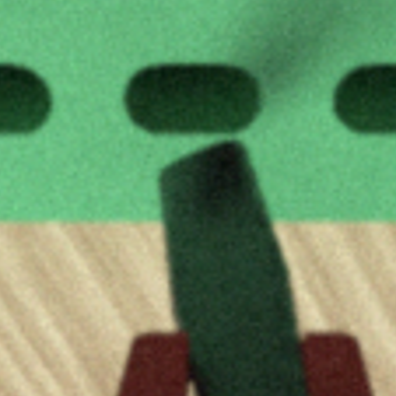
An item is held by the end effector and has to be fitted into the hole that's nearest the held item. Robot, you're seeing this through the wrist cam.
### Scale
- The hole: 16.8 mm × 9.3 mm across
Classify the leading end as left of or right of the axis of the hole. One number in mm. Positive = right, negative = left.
1.5
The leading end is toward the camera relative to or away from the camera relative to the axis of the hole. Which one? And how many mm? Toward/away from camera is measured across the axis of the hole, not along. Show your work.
Leading end at [201, 158], hole at [192, 100]
Gap along the axis ≈ 3.8 mm
Pushed straight in, it lands at [201, 145]
Its miss has a component of 44.1 px away from the camera
Scale that way ≈ 7.6 px/mm
Offset = 44.1 / 7.6 = 5.8 mm
Answer: 5.8 mm away
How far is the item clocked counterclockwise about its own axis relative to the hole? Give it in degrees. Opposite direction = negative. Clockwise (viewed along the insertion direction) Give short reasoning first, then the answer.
Across its leading end, its midline runs from [175, 169] to [226, 147]
Matched to the hole, that would run from [173, 159] to [229, 157]
So it's rolled about 22° counterclockwise
Answer: 22
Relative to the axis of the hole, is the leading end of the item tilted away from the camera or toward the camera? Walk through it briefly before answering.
Leading end at [201, 158]
50 mm back along its center line: [233, 306]
If it were straight, that would be at [185, 394]
The difference has a component of 85.3 px toward the camera
At about 9.49 px/mm, that's 85.3 / 9.49 = 9.0 mm
Its back end leans asin(9.0 / 50) = 10° that way, so its leading end points away from the camera
Answer: Away
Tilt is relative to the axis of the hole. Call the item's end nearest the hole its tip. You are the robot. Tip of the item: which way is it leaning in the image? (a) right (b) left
b
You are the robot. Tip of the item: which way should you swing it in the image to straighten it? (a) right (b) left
a
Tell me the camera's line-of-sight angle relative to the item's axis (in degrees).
15
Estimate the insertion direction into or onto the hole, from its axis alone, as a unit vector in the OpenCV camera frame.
[0.00, -0.53, 0.85]
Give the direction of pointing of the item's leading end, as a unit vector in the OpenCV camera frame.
[-0.09, -0.38, 0.92]
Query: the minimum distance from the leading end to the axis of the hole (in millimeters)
6.0
